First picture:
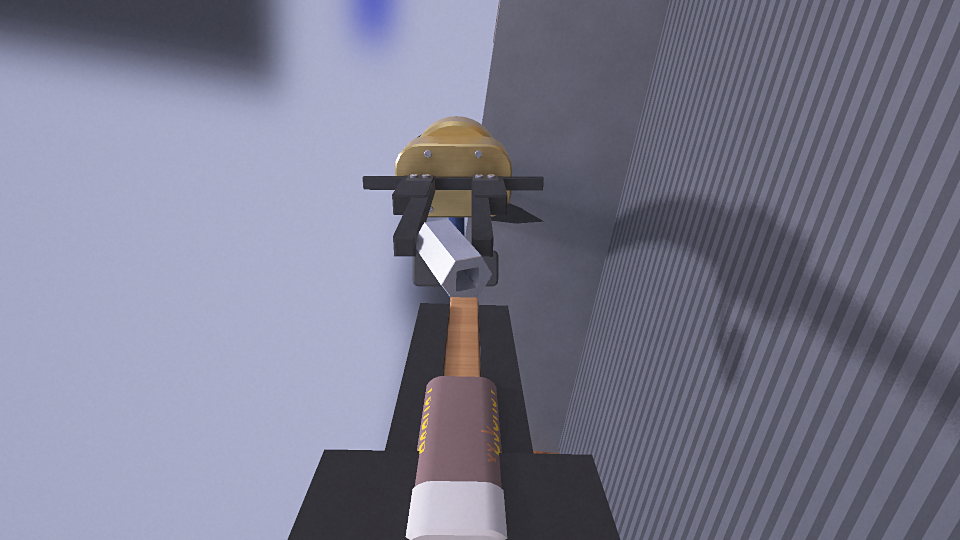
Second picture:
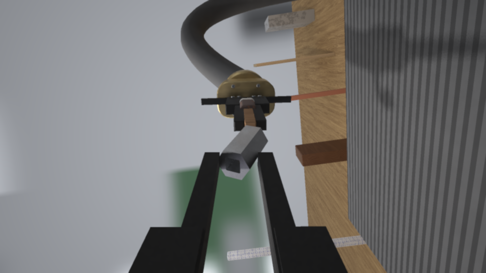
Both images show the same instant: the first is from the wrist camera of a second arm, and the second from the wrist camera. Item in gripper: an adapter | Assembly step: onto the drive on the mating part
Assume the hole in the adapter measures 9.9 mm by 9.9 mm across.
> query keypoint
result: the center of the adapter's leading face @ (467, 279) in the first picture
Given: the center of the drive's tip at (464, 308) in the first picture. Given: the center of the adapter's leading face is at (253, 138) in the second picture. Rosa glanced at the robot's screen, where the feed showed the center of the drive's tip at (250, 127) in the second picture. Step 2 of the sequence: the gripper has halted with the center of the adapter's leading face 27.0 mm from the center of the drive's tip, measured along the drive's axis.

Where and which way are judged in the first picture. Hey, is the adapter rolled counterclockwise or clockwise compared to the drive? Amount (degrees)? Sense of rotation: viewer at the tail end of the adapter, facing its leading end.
2 degrees clockwise
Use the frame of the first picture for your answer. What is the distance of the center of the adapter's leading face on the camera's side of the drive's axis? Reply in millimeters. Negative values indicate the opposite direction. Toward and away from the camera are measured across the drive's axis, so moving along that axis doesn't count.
0
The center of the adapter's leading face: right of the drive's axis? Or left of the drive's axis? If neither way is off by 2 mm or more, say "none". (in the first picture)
none
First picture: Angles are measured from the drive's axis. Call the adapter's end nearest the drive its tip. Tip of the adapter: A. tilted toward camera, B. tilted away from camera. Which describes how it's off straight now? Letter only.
B
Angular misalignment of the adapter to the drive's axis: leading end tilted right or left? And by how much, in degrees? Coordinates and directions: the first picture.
24 degrees right
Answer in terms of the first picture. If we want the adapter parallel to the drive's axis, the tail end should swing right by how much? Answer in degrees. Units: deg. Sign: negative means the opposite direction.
24
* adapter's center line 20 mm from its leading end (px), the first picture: (449, 256)
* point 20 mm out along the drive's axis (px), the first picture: (464, 286)
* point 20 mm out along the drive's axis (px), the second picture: (251, 134)
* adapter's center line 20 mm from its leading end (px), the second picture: (242, 152)
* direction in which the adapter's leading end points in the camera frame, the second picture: [0.39, -0.46, 0.79]
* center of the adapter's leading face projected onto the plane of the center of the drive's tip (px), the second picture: (251, 127)
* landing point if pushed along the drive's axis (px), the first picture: (467, 308)
